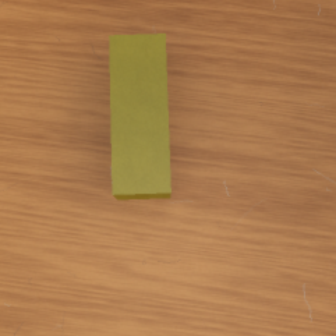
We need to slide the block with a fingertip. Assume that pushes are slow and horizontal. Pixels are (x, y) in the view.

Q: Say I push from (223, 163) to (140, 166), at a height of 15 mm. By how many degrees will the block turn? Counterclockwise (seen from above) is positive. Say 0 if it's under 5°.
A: -25
